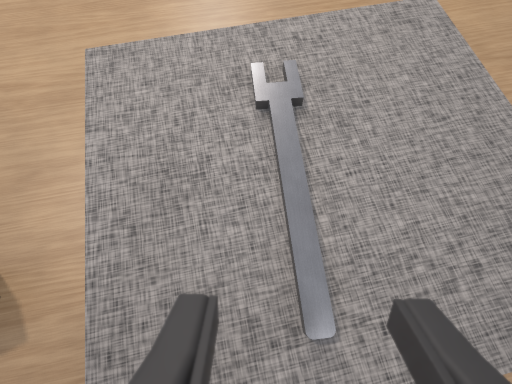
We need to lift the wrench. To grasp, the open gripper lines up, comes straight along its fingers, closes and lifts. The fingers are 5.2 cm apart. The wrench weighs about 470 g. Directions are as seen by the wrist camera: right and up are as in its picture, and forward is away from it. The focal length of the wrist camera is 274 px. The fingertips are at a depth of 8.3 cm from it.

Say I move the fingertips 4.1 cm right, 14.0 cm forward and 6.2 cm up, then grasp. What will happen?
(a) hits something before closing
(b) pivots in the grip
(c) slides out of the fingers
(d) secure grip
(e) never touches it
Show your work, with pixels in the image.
Open fingertips: [292, 159] and [355, 161]
Their height above the table: 0.9 cm
Way in: a finger hits the wrench at [280, 169].
Answer: a

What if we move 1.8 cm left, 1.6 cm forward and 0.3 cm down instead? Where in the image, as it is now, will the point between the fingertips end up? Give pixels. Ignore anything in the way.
[247, 298]

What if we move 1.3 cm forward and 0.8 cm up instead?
[297, 270]
